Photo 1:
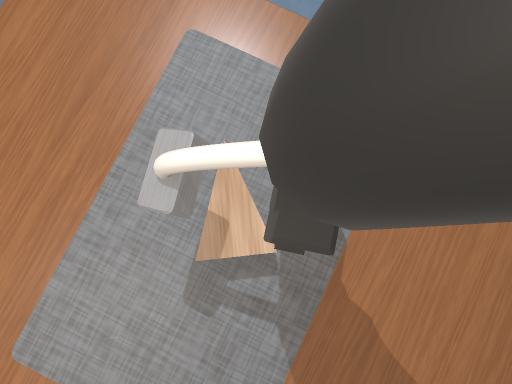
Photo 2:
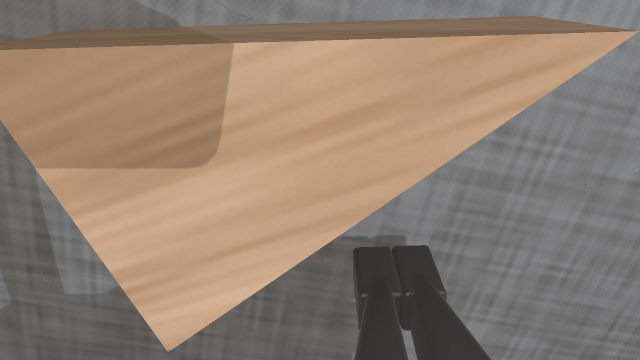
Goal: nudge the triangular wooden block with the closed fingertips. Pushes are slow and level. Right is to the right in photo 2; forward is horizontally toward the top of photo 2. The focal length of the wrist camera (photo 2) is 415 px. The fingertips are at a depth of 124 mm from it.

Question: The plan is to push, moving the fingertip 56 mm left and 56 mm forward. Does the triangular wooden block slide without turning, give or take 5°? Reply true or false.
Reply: false

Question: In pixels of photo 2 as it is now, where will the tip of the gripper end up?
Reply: (174, 71)
